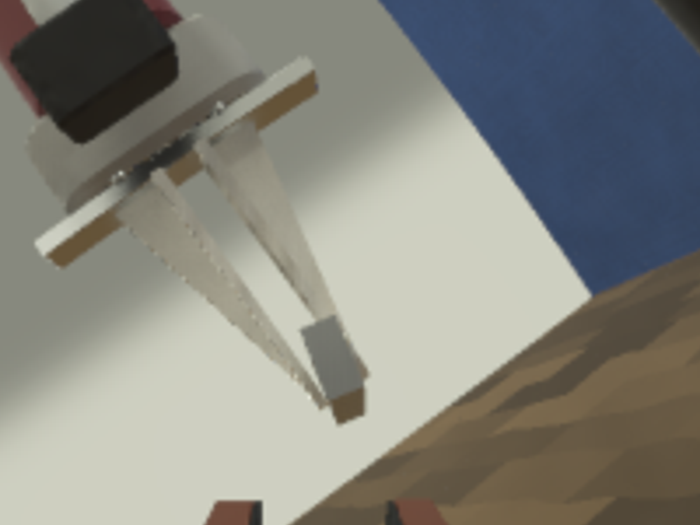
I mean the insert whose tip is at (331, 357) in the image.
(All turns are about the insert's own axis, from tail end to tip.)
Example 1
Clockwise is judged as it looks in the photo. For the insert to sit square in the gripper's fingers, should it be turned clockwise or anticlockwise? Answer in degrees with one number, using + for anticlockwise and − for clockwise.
13

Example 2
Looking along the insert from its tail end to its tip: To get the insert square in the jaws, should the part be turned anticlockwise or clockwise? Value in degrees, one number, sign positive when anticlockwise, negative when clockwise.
-13
